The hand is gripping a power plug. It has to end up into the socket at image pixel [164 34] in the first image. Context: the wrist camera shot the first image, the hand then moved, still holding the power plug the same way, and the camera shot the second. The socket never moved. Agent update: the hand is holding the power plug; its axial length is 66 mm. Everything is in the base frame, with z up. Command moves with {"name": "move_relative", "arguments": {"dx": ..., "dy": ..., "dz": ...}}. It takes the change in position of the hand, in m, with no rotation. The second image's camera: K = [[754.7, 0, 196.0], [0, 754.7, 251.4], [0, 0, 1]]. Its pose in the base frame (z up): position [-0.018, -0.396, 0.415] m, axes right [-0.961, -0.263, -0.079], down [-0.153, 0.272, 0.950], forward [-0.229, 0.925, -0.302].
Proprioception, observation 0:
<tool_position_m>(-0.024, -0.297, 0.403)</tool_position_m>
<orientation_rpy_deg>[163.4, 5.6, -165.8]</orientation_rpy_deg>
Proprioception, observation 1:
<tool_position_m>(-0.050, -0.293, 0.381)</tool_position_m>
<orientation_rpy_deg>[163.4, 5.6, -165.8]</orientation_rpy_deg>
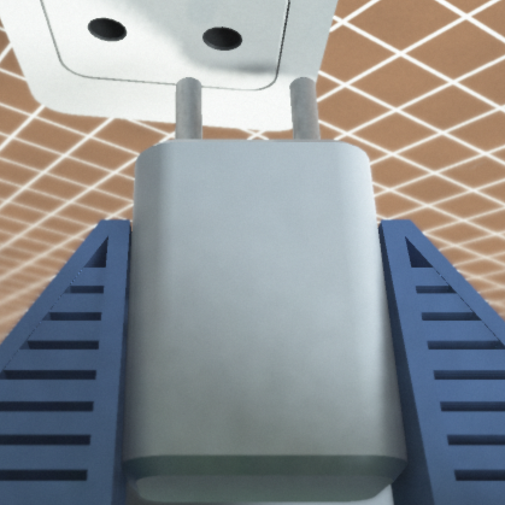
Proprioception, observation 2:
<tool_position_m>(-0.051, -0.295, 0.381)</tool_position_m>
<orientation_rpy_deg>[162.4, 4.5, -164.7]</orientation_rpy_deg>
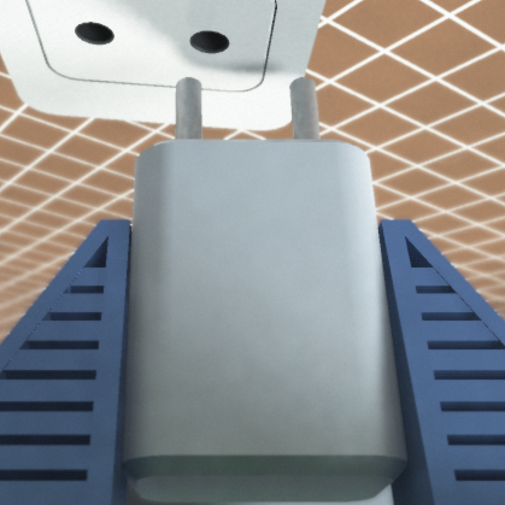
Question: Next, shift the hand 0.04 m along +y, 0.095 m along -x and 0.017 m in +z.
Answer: {"name": "move_relative", "arguments": {"dx": -0.095, "dy": 0.040, "dz": 0.017}}
